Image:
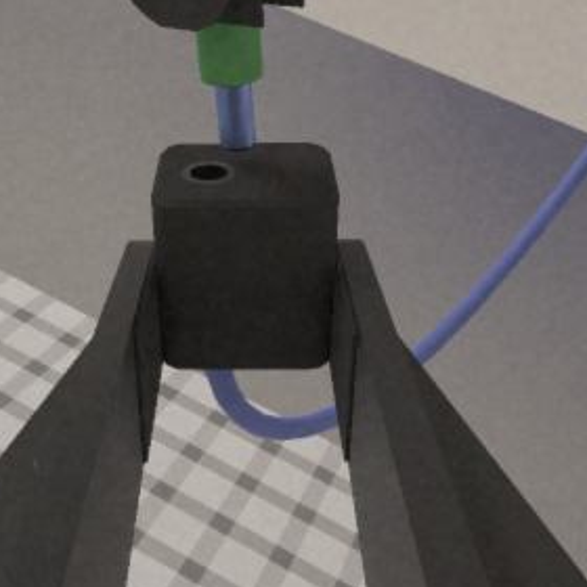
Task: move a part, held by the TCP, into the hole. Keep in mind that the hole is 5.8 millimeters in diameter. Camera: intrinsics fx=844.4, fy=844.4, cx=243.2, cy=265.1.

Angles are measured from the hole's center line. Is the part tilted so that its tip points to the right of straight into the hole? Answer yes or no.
yes
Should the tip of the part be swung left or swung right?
It should be swung left.
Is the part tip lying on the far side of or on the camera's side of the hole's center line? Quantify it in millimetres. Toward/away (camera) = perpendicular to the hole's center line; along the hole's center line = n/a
far side, 3 mm
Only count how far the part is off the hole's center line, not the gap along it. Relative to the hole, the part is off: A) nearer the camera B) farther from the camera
B
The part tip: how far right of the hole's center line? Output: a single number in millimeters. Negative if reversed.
5
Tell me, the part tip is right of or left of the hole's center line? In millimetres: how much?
right, 5 mm
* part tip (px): (238, 146)
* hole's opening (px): (208, 172)
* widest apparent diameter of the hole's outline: 39 px
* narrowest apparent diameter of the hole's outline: 16 px
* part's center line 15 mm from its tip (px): (229, 48)
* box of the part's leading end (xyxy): [226, 141, 251, 151]
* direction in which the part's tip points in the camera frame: [0.08, 0.85, 0.52]
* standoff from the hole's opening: 3 mm
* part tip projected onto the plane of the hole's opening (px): (238, 163)
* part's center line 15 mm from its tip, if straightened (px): (237, 47)
